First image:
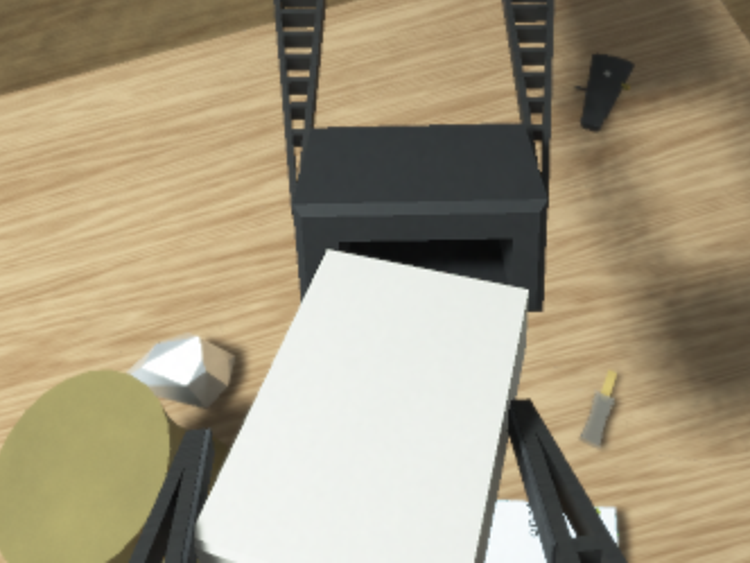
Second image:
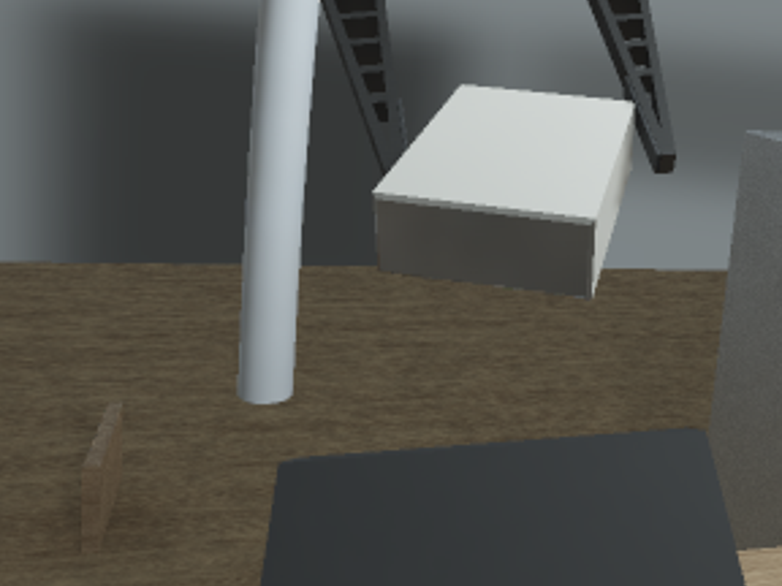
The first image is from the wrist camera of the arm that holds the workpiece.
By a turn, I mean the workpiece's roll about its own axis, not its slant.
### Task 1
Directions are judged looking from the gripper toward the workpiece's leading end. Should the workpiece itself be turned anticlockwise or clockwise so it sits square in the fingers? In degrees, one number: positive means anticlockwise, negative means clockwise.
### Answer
-4
